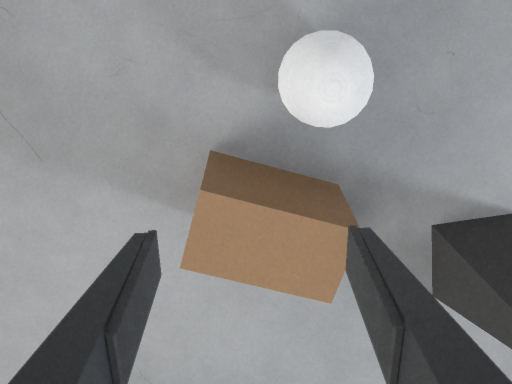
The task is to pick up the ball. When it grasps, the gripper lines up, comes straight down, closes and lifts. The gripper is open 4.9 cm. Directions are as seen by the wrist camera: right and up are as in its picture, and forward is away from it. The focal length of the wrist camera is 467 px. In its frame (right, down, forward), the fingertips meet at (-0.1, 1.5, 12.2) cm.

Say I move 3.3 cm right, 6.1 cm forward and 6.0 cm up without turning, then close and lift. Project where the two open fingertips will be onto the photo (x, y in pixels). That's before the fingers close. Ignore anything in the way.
(276, 78) and (401, 76)

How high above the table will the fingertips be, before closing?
3.5 cm

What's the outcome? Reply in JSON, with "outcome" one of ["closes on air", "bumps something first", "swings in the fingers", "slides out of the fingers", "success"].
{"outcome": "slides out of the fingers"}

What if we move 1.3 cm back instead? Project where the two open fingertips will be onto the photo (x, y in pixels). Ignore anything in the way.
(148, 259) and (357, 254)

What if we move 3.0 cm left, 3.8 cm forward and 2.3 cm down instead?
(94, 305) and (236, 302)

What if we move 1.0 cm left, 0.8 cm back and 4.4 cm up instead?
(111, 74) and (312, 70)
